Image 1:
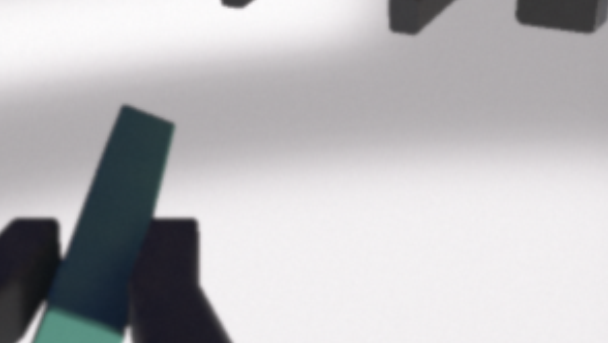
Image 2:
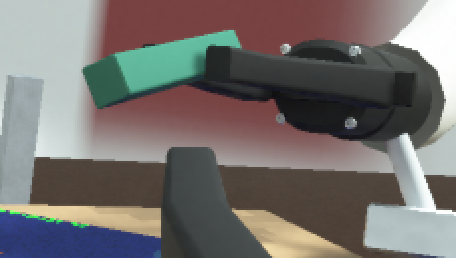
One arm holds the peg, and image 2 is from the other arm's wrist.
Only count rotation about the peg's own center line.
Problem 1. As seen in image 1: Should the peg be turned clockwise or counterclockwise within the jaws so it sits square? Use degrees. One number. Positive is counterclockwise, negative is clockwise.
+24
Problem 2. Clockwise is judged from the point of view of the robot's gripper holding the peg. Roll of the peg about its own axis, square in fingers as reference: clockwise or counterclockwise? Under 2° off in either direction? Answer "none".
Clockwise
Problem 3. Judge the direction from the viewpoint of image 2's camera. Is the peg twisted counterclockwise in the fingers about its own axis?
Yes
